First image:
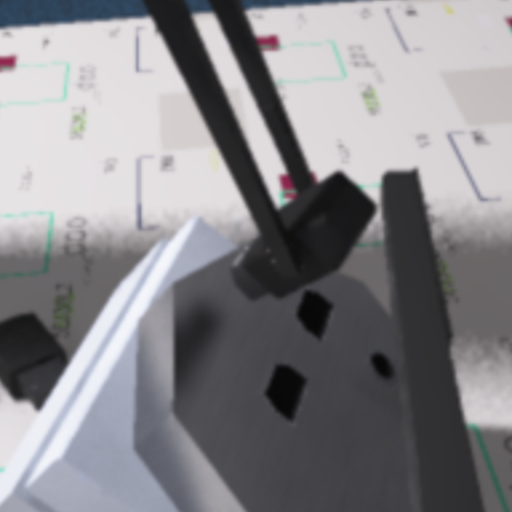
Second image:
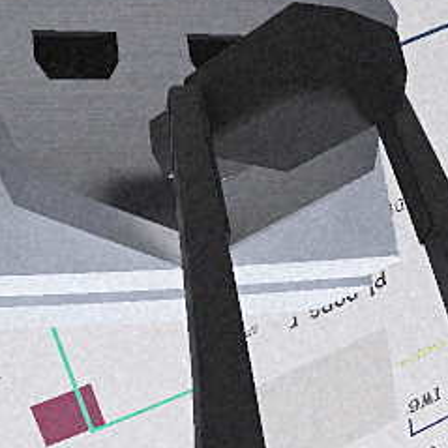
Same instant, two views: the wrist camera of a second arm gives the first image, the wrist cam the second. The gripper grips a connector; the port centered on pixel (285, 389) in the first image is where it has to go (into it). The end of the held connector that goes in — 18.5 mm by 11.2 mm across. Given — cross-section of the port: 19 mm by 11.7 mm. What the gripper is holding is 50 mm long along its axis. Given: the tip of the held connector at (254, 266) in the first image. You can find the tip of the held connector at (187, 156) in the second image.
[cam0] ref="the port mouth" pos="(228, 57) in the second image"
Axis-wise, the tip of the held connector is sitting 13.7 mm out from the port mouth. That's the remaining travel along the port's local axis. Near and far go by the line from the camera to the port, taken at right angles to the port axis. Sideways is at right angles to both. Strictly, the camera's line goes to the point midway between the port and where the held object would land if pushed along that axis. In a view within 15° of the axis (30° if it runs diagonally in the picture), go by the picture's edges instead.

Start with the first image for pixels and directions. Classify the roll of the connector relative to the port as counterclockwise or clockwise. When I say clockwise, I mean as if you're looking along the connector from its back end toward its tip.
Clockwise
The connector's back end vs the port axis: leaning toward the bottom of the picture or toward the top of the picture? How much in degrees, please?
9° down
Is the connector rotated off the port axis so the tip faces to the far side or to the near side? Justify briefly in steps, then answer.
If it were straight, the connector would be seen about 51° from end-on
It's seen about 34° from end-on
Its back end leans 51 - 34 = 17° to the near side, so its tip points to the far side
Answer: Far side
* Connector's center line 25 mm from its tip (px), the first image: (298, 241)
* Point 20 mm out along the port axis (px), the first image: (327, 355)
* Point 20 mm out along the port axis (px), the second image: (262, 18)
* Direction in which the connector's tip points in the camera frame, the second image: [-0.50, 0.40, 0.77]
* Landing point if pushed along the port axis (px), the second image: (166, 177)
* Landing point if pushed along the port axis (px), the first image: (228, 291)
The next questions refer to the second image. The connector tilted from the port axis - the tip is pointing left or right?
Left
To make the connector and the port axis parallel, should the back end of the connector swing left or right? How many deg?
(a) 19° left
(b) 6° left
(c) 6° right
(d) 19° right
a
